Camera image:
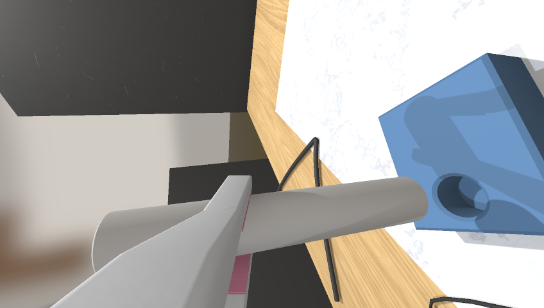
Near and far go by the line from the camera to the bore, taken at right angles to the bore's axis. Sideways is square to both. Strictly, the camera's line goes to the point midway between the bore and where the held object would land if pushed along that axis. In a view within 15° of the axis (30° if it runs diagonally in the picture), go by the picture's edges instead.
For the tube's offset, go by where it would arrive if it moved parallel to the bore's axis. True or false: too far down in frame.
False

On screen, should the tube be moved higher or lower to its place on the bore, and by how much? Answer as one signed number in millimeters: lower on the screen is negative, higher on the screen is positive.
-4.5 mm

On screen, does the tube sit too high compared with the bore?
Yes

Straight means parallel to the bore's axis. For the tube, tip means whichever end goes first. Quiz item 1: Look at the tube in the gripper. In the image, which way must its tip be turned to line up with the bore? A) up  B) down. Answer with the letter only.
A

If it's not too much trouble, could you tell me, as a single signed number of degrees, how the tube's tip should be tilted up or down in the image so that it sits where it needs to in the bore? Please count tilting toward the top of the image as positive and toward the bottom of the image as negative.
+3.1°

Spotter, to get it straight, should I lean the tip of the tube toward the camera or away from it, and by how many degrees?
Away from the camera, 4.6°

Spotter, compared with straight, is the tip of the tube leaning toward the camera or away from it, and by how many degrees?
Toward the camera, 4.6°

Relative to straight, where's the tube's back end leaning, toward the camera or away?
It's leaning away from the camera.

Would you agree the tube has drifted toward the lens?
Yes

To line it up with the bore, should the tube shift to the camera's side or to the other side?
the other side

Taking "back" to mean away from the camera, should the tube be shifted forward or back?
back
